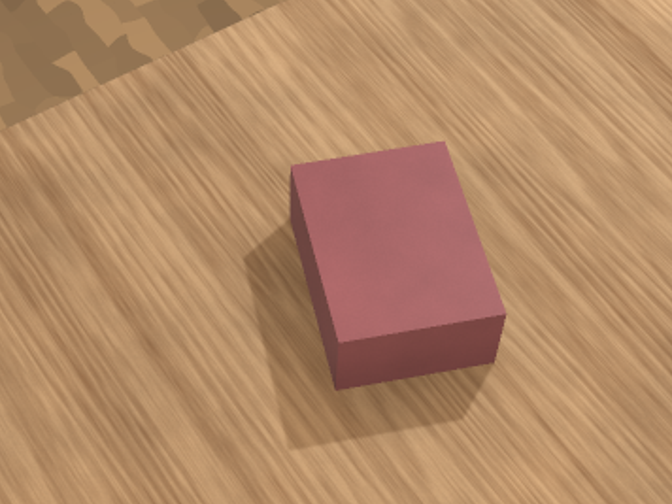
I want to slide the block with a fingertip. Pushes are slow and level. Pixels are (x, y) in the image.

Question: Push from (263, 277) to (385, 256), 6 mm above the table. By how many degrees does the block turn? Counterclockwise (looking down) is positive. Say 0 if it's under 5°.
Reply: -31

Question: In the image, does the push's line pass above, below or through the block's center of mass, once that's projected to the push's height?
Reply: Above it
